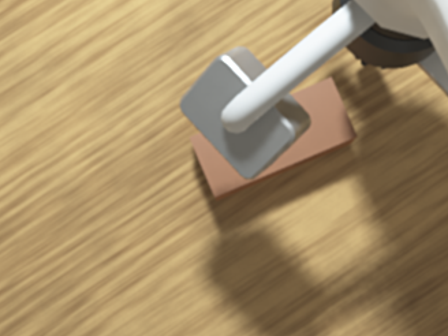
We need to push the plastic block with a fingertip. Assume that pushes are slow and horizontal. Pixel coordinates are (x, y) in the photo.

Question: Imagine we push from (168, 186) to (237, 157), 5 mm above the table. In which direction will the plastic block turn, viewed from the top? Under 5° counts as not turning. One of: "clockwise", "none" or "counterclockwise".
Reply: none
